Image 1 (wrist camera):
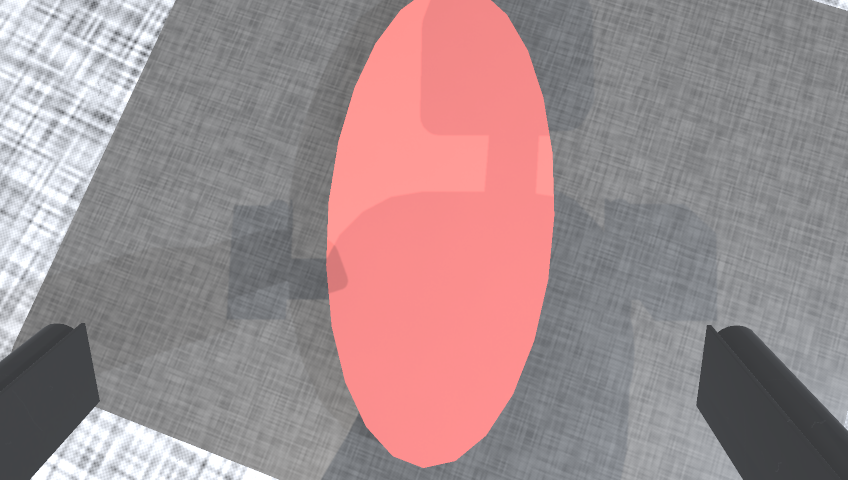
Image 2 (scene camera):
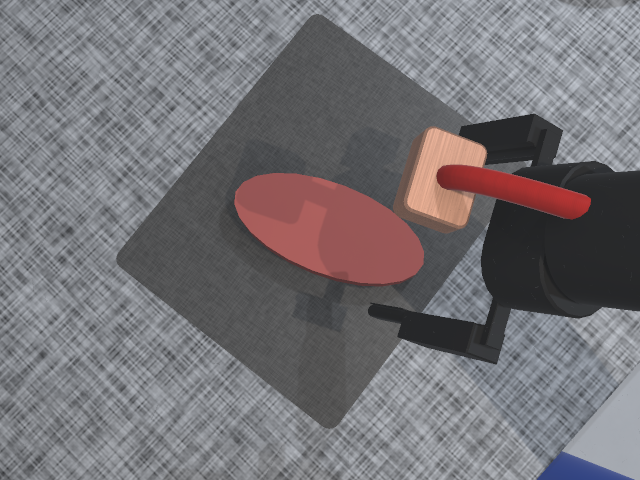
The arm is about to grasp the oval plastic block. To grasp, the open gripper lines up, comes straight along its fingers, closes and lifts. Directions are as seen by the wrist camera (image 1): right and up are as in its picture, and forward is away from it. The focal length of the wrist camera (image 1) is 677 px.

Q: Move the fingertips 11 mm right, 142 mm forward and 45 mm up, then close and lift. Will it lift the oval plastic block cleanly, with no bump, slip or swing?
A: Yes.

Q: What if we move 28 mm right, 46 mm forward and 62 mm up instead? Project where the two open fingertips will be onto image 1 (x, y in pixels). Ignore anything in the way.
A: (296, 82) and (741, 78)
